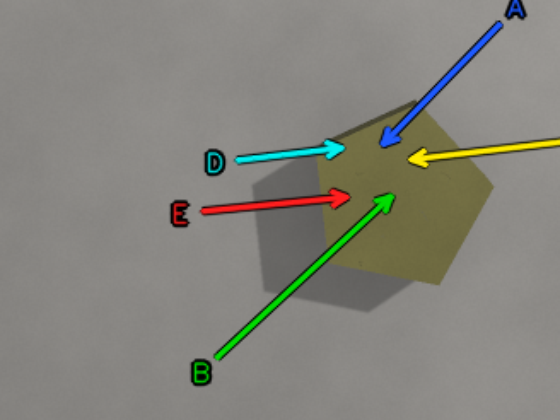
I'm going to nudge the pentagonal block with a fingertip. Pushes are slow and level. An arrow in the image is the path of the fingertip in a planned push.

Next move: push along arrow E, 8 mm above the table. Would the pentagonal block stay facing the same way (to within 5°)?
Yes.
